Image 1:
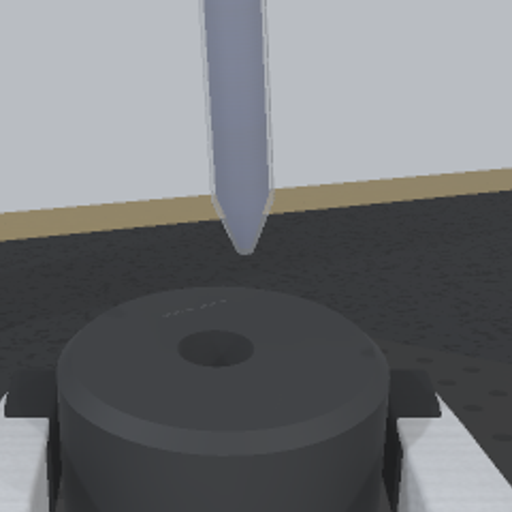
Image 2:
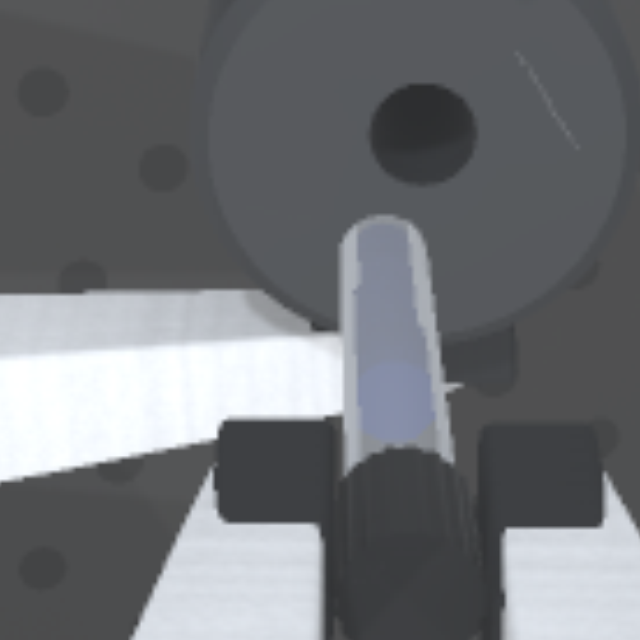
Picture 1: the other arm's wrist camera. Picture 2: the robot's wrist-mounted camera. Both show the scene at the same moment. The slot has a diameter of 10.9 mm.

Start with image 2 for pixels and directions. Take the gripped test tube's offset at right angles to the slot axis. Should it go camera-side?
Yes.
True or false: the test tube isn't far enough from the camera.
False
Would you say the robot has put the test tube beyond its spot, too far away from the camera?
Yes
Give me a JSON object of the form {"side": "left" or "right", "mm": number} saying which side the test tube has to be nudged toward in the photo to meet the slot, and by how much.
{"side": "right", "mm": 5}
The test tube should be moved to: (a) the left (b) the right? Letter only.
b
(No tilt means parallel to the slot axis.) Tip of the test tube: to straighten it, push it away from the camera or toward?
Toward
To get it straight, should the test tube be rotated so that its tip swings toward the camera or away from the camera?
Toward the camera
